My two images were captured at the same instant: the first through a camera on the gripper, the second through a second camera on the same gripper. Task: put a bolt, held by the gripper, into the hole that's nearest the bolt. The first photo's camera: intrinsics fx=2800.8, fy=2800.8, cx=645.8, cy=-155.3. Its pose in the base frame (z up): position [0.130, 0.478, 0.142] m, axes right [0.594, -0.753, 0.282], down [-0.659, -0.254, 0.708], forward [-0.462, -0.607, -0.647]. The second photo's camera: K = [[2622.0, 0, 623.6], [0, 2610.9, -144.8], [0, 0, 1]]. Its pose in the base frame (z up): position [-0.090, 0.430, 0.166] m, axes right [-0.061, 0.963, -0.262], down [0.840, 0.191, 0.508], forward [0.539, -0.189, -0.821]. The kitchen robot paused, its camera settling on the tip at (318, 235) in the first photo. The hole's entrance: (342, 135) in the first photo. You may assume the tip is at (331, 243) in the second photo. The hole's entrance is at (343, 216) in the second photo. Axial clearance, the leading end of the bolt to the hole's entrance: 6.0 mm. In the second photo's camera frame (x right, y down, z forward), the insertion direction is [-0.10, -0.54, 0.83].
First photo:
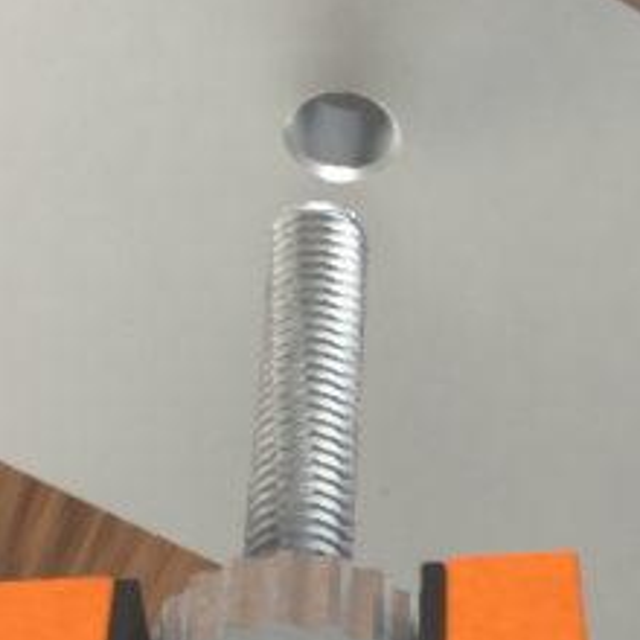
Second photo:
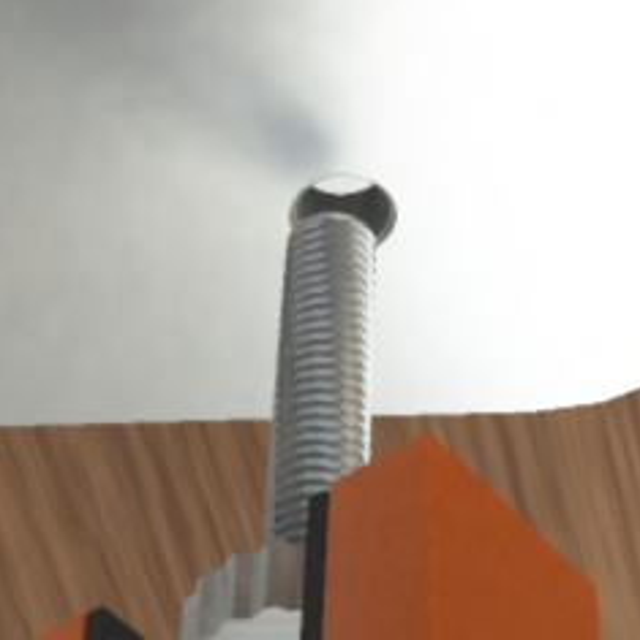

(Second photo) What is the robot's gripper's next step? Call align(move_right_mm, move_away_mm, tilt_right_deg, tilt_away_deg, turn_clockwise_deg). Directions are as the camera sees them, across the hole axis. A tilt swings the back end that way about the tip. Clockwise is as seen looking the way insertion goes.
align(0.8, 2.8, 3, -2, 0)
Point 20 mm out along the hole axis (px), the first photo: (307, 371)
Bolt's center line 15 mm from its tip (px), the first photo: (307, 418)
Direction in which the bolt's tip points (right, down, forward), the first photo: [-0.05, -0.57, 0.82]
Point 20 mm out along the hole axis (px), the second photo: (346, 430)
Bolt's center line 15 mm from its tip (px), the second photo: (321, 414)
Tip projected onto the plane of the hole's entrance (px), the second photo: (330, 184)
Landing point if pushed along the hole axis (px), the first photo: (328, 169)

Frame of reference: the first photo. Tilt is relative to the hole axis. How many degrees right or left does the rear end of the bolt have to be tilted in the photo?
3° left.

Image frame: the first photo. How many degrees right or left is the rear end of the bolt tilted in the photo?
3° right.
